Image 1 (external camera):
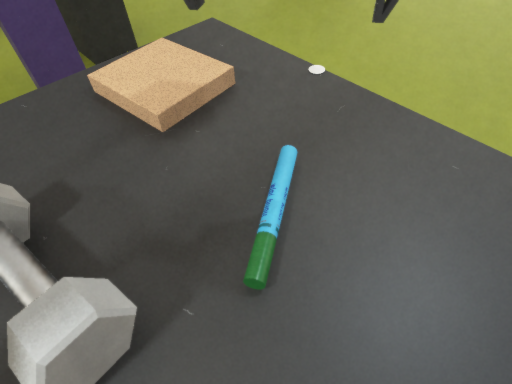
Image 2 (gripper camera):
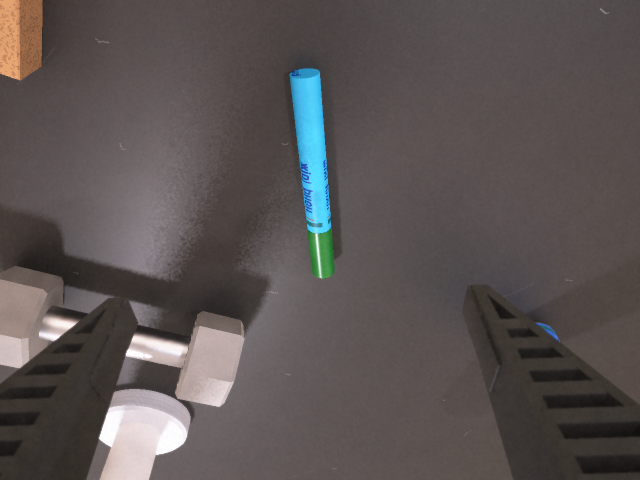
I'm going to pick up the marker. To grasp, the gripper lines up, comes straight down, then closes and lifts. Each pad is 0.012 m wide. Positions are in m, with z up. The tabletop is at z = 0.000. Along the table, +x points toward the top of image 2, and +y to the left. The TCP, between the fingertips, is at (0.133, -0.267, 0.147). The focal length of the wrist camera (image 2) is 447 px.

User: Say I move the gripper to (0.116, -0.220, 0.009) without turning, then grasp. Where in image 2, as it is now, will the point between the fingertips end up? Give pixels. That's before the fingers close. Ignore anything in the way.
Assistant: (225, 152)

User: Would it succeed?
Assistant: No.

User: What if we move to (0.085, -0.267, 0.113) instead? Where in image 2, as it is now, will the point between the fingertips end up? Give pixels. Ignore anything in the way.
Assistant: (303, 321)

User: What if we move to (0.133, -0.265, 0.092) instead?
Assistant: (295, 207)

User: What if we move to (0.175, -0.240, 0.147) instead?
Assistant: (189, 192)

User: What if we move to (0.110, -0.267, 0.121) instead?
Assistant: (301, 294)

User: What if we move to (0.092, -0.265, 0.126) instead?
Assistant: (297, 334)

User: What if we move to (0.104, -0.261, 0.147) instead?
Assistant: (283, 360)

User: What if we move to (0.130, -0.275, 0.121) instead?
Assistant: (319, 257)

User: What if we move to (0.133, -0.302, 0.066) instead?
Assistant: (377, 174)
